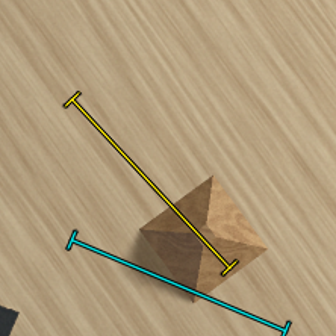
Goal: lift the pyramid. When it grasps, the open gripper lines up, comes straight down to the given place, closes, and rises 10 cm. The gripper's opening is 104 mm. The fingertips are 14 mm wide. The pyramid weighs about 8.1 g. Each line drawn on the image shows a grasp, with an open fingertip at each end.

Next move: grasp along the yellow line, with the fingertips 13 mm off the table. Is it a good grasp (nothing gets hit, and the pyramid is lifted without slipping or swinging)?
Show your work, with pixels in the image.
Open fingertips: (72, 99) and (229, 267)
Way in: clear.
The fingers overlap it by 6 mm from their tips.
They meet a corner or a slope.
That's too steep for friction to hold.
Answer: No
